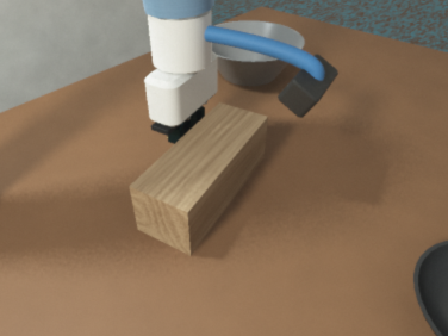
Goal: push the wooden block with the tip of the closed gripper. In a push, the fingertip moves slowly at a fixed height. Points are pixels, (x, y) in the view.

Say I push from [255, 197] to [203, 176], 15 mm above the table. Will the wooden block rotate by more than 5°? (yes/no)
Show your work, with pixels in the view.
In the view, it goes mostly left.
The center of mass is at [206, 169]. Projected to the push's height, it's at [207, 178].
The push's line passes through the center of mass.
Pushing left, through the center of mass, slides it with almost no turn.
Answer: no
